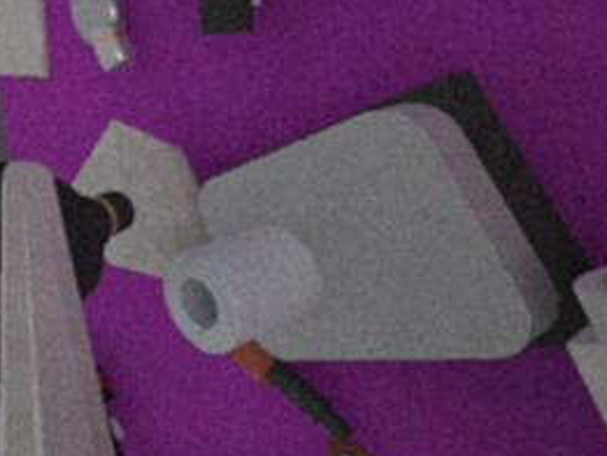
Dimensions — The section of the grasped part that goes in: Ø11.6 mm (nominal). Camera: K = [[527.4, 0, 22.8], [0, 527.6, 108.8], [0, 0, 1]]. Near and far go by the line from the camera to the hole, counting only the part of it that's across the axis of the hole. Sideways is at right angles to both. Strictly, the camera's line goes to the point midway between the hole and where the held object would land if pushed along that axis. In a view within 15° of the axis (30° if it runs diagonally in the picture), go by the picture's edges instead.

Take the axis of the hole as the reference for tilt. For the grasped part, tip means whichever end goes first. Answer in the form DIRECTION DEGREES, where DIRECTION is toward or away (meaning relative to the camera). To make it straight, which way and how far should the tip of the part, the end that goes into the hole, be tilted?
toward 18.6
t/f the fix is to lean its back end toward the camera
false
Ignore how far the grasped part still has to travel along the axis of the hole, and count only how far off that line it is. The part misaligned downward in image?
No
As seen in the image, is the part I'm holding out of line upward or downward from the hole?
upward
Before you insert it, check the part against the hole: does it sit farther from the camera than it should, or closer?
Farther
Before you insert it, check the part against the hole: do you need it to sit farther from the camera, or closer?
Closer
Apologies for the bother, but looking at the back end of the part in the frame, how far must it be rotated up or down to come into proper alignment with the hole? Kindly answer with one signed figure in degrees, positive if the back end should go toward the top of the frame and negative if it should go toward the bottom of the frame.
+6.3°
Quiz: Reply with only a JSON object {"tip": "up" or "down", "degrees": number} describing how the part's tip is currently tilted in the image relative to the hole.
{"tip": "up", "degrees": 6.3}
